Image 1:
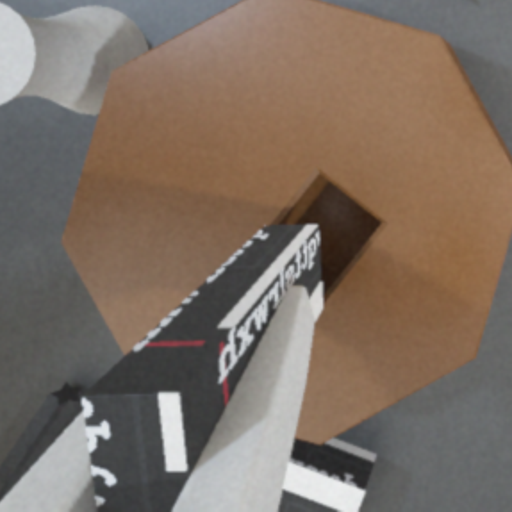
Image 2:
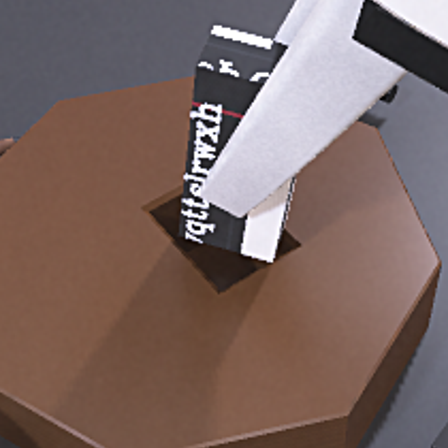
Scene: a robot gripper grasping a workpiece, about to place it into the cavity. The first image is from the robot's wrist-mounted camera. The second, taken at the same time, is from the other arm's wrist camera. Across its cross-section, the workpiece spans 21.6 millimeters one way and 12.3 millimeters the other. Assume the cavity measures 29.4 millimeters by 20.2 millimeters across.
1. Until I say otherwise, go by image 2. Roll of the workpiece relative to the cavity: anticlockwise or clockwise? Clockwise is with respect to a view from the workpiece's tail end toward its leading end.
anticlockwise

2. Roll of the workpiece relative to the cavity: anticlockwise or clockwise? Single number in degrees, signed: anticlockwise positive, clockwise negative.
39

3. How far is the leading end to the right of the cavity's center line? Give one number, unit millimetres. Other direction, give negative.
3

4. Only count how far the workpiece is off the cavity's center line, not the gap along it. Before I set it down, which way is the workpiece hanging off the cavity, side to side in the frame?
Right

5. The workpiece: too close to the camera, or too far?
Too close

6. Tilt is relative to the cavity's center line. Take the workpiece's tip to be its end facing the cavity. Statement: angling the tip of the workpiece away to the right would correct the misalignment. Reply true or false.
true

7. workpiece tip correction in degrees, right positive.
8
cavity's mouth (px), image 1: (312, 245)
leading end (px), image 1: (294, 266)
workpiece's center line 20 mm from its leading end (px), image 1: (252, 322)
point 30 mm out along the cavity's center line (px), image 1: (244, 305)
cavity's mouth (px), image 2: (219, 226)
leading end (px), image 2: (232, 228)
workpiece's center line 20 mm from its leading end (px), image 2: (243, 167)
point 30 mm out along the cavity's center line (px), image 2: (213, 130)
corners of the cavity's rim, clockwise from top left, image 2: (147, 208), (218, 169), (294, 244), (220, 288)
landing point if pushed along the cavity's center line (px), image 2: (233, 238)
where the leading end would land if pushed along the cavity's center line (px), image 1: (300, 261)

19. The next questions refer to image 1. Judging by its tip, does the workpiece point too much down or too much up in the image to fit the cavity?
up

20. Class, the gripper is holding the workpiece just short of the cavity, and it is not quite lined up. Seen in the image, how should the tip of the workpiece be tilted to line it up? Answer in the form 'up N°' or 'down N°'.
down 8°
